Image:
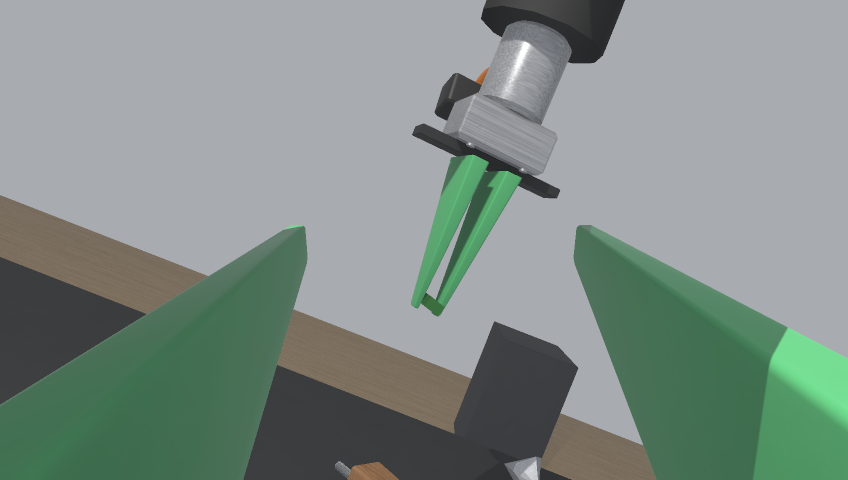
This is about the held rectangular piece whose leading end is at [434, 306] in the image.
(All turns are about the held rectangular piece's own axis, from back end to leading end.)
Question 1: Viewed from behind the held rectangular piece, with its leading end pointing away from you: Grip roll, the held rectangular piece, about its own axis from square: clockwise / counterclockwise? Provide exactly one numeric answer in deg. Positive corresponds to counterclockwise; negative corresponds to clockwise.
16.6
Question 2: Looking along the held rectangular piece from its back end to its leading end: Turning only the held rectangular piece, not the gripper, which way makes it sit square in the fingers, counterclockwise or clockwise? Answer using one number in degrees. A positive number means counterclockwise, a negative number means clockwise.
-16.6
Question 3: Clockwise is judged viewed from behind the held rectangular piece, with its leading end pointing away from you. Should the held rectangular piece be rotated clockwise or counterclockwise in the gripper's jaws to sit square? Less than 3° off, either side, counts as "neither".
Clockwise
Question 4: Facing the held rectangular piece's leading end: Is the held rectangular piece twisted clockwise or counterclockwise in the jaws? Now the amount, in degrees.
16.6° clockwise
